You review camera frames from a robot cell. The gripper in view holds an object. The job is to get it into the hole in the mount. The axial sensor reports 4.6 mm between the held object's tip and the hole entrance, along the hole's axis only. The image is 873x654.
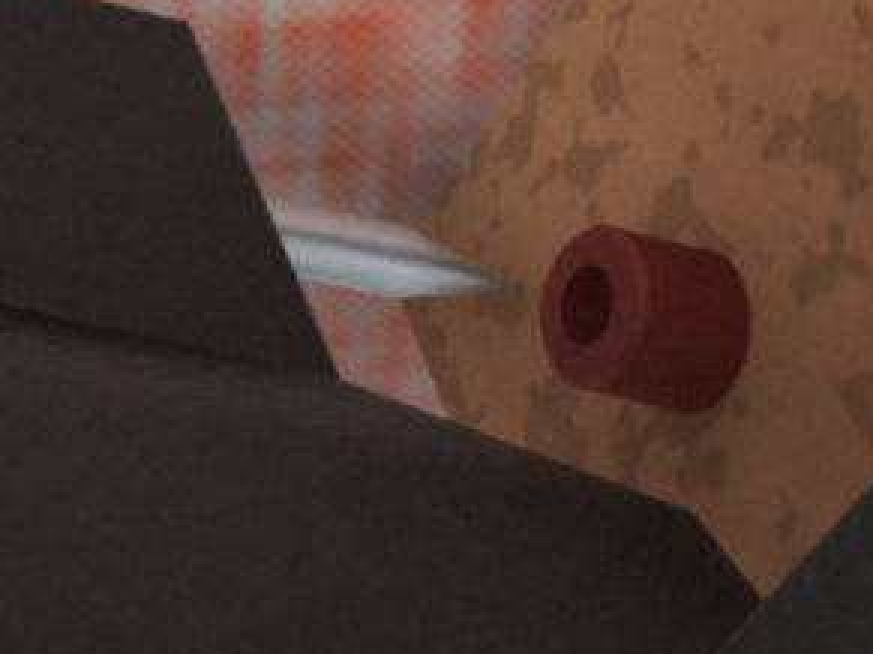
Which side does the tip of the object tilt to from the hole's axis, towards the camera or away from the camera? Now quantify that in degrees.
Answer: towards, 17 degrees

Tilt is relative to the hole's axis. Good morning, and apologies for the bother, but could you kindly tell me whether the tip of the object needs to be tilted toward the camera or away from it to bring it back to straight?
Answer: Away
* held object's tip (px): (506, 284)
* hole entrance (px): (586, 305)
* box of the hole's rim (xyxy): [560, 264, 613, 346]
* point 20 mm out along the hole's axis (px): (226, 220)
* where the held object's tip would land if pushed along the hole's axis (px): (587, 303)
